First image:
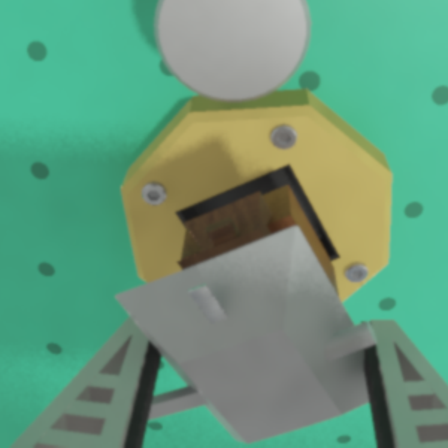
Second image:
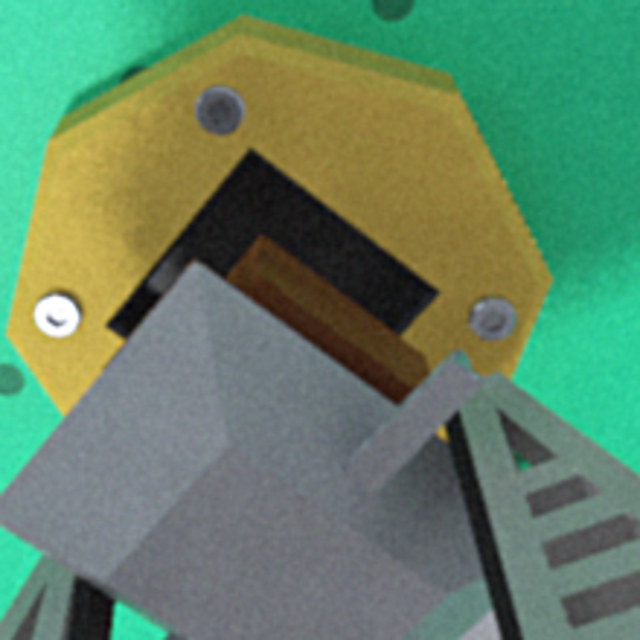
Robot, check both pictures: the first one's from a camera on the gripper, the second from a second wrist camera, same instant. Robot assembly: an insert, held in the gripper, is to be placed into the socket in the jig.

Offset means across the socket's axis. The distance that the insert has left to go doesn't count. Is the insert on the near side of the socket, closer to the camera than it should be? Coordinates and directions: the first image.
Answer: Yes
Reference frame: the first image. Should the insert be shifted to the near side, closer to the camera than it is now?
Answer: No
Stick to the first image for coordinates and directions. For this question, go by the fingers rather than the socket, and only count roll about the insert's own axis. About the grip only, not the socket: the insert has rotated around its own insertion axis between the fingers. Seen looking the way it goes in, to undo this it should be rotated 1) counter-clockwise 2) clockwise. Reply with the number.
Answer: 2
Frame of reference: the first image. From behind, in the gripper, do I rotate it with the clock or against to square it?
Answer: with
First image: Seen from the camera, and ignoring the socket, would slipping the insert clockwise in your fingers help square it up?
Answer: Yes
